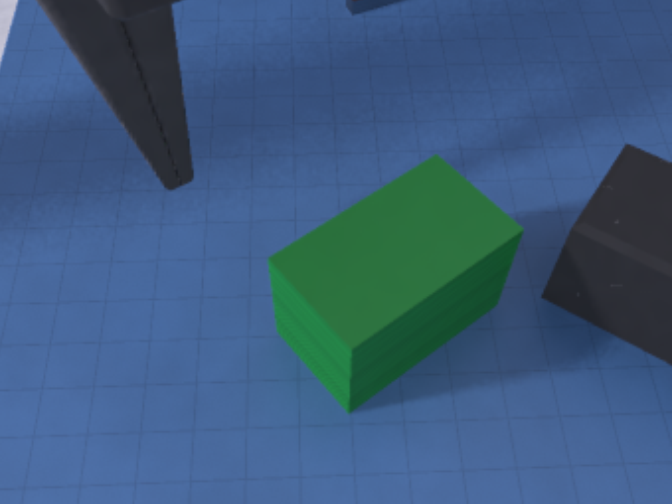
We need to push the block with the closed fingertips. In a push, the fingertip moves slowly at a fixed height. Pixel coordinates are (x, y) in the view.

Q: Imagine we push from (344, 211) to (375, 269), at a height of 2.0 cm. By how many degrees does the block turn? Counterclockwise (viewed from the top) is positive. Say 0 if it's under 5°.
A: 0
